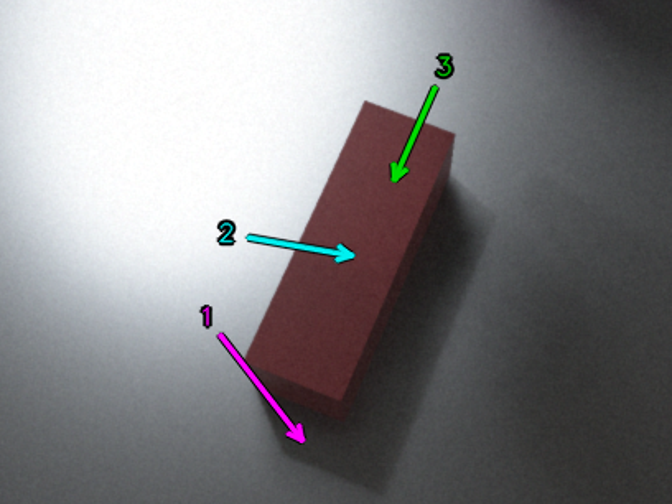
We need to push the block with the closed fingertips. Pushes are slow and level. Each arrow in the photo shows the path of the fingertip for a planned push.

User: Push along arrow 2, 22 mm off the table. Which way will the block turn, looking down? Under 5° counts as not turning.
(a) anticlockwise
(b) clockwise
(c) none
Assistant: c

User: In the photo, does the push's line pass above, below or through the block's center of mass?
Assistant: Through it

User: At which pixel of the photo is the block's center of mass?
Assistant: [354, 259]

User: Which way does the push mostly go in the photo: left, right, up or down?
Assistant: right
